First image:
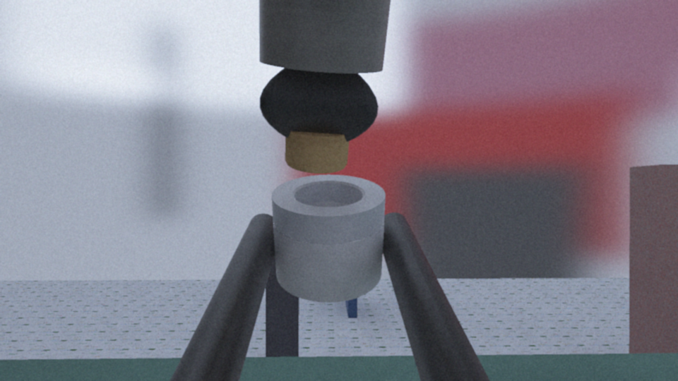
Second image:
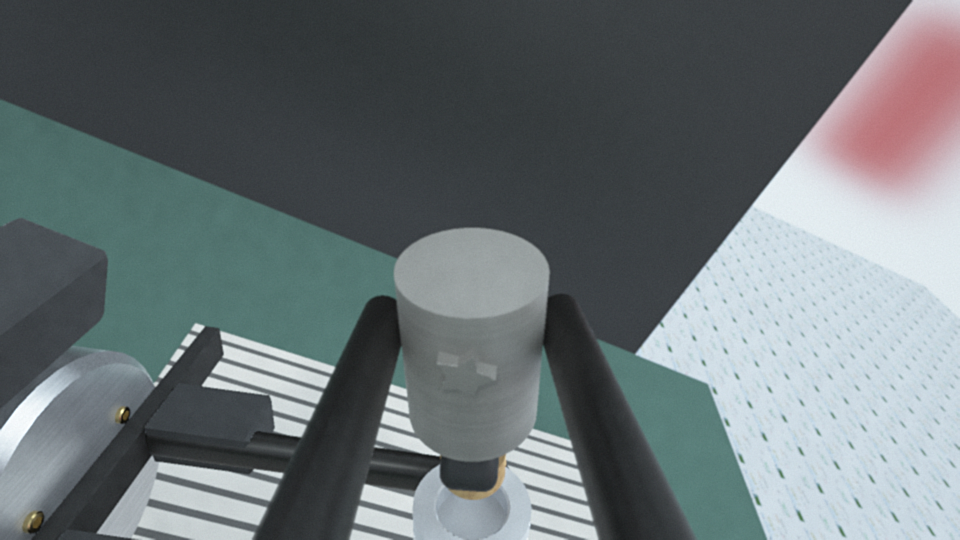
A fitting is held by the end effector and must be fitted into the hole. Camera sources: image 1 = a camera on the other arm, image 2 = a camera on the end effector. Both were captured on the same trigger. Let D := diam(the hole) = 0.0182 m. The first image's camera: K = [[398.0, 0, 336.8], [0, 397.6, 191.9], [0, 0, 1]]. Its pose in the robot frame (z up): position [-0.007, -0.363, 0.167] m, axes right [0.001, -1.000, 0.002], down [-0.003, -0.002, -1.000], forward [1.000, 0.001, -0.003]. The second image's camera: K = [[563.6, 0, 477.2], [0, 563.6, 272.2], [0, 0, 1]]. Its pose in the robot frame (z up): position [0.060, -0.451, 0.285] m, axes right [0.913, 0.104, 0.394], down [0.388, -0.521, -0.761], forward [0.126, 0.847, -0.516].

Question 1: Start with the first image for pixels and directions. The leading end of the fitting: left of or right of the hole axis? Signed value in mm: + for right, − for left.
-3.2
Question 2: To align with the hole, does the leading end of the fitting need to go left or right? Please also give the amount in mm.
3.2 mm right
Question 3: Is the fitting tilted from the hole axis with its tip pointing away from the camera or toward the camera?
away
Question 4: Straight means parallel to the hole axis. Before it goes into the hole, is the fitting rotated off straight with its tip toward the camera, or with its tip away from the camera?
It's rotated with its tip away from the camera.
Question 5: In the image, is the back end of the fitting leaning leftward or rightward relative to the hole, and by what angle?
Rightward, 4°
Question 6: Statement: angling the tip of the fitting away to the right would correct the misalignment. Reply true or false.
true
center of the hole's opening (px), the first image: (328, 192)
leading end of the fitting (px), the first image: (316, 163)
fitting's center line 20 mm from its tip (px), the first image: (320, 83)
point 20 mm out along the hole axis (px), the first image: (328, 117)
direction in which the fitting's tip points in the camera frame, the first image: [-0.07, 0.92, 0.39]
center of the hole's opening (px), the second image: (472, 504)
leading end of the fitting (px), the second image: (473, 472)
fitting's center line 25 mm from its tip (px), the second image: (472, 404)
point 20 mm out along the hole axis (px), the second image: (475, 450)
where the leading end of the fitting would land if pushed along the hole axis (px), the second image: (472, 493)
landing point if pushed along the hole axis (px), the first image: (316, 193)
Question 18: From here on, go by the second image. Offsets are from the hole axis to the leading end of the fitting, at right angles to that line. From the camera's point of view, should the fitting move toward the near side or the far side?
Toward the near side.
